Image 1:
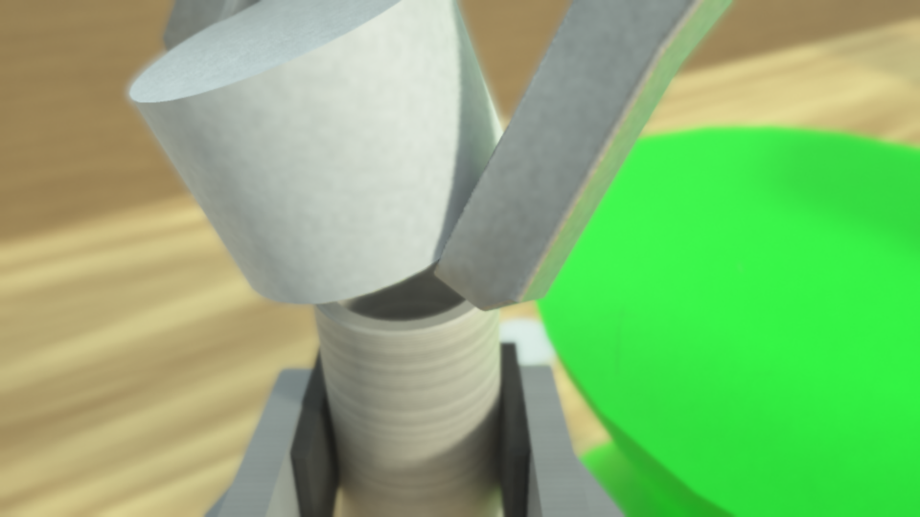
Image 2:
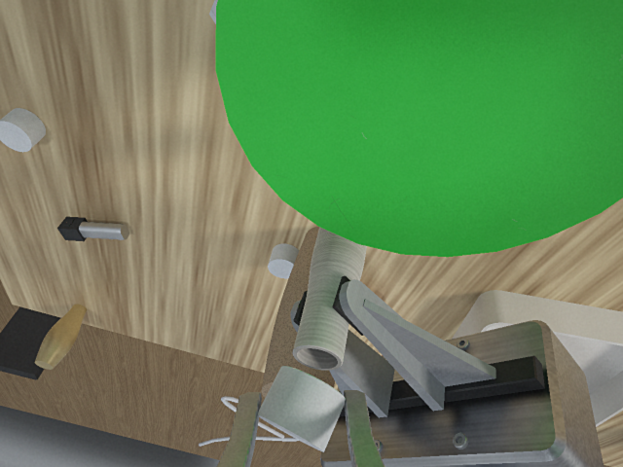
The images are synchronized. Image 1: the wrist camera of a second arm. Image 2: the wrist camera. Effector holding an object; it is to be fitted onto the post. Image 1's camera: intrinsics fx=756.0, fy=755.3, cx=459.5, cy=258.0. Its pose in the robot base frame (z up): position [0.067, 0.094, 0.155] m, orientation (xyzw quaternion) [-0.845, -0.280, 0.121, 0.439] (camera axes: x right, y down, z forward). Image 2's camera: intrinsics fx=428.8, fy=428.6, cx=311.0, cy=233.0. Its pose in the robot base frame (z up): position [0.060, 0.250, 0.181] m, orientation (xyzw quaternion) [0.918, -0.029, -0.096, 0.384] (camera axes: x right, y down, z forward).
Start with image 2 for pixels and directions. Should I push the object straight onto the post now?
No. Tilt the object's rear end 14 deg right and 13 deg closer to the camera, pivoting on its leading end. Shift the object 2.3 mm closer to the camera. Then guide it straight on.
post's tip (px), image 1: x=405, y=270
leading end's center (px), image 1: x=378, y=212
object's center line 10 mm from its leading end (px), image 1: x=319, y=91
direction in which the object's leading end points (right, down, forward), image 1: [0.34, 0.78, 0.52]
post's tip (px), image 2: x=317, y=358
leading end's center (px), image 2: x=313, y=383
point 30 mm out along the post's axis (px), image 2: x=294, y=465
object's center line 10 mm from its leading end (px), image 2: x=298, y=415
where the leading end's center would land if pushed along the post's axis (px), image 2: x=317, y=362
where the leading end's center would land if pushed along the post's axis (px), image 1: x=385, y=283
